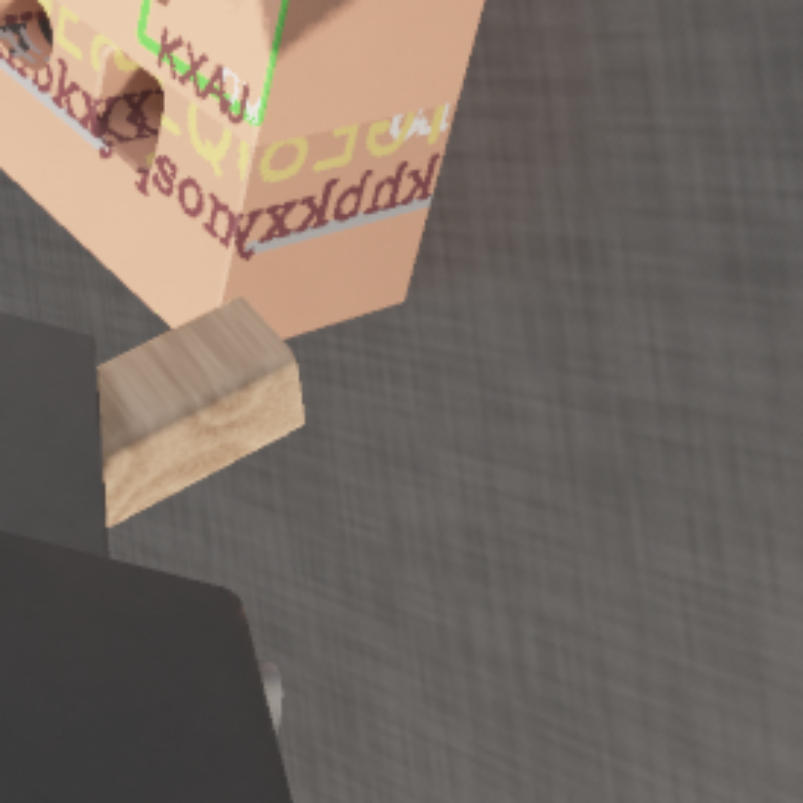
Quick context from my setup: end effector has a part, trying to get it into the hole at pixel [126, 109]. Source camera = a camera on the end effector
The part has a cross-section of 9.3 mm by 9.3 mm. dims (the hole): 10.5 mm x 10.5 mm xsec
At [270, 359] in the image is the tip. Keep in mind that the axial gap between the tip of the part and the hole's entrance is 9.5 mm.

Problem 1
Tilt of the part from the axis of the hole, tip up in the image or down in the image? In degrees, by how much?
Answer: up, 11°

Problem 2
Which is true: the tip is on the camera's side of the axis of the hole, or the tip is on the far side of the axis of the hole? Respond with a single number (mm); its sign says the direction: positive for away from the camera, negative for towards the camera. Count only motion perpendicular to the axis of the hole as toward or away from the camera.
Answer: -25

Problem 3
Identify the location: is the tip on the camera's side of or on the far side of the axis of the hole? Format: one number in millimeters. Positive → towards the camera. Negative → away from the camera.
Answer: +25

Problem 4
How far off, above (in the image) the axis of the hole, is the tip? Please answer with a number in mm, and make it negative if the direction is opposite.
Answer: -26

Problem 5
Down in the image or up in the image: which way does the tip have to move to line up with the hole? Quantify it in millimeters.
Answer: up, 26 mm

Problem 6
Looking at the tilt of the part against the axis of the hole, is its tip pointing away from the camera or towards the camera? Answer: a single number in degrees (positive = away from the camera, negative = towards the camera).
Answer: -19

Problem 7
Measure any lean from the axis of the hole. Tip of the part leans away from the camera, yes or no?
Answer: No

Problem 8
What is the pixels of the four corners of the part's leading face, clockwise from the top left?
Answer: [236, 289], [296, 354], [306, 431], [247, 364]

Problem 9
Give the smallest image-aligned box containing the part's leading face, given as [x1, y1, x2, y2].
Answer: [236, 289, 306, 431]

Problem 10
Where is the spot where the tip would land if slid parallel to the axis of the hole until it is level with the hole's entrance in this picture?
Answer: [350, 334]

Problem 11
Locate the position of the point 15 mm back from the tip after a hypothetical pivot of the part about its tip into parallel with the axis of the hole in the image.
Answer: [131, 404]
